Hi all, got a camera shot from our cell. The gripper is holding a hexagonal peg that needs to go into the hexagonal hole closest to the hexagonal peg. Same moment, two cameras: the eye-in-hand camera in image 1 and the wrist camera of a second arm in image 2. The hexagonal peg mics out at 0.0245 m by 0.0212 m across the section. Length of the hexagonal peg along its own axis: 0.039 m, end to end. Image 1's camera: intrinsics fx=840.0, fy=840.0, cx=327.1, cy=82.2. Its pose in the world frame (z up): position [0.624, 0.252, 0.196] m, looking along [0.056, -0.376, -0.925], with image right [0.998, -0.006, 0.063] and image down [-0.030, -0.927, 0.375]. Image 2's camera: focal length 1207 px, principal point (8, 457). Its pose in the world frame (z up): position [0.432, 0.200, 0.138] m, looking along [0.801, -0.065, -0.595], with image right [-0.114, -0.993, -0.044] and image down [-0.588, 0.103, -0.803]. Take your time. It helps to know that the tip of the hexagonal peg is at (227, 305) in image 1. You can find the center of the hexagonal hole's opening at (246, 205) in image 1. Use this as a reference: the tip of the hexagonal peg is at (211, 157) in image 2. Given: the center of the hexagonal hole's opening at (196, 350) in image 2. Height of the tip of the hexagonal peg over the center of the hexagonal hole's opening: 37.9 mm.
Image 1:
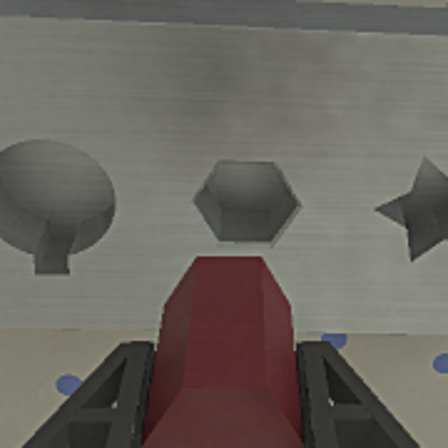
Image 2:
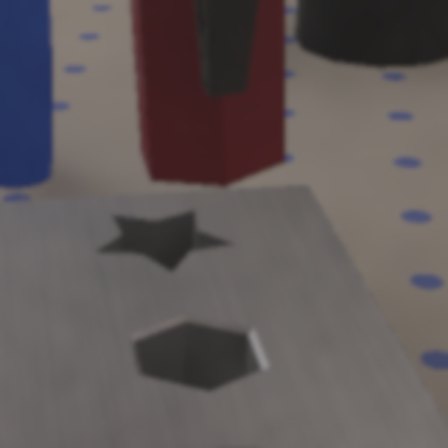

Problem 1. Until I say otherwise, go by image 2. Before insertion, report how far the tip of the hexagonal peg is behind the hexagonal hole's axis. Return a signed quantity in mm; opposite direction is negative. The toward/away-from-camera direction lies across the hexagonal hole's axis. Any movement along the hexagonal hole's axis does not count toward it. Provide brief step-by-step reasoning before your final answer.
Image 2: tip at (211, 157), hexagonal hole at (196, 350)
Image 1: tip at (227, 305), hexagonal hole at (246, 205)
Let g be the gap along the axis, d the offset away from image 2's camera, and s the offset to the right in image 2
s ≈ 0.5 mm
In image 2 it looks 31.0 mm out along the axis: 0.85 g + 0.52 d = 31.0
In image 1 it looks -2.5 mm across the axis (right is positive): 0.98 d - 0.18 s = -2.5
Solving: g = 38.0 mm, d = -2.5 mm
=> -2.5

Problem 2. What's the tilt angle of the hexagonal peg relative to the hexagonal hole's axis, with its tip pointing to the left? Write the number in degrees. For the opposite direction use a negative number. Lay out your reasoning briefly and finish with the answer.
Tip at (211, 157)
10 mm back along its center line: (209, 96)
If it were straight, that would be at (214, 96)
The difference has a component of 5.8 px to the left
At about 6.49 px/mm, that's 5.8 / 6.49 = 0.9 mm
Its rear end leans asin(0.9 / 10) = 5° that way, so its tip points to the right
=> -5

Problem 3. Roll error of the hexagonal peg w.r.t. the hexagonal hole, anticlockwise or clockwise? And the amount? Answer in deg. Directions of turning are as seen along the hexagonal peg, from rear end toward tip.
0°
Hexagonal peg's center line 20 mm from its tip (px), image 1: (225, 368)
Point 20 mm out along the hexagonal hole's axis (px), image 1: (243, 253)
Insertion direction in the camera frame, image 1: [-0.06, -0.37, 0.92]
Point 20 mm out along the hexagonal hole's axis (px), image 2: (202, 251)
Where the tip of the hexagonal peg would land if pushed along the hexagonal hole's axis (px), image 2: (199, 358)
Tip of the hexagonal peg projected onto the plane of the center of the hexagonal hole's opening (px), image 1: (235, 205)

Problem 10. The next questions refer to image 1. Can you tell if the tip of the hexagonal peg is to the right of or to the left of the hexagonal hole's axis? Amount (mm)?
2.5 mm left
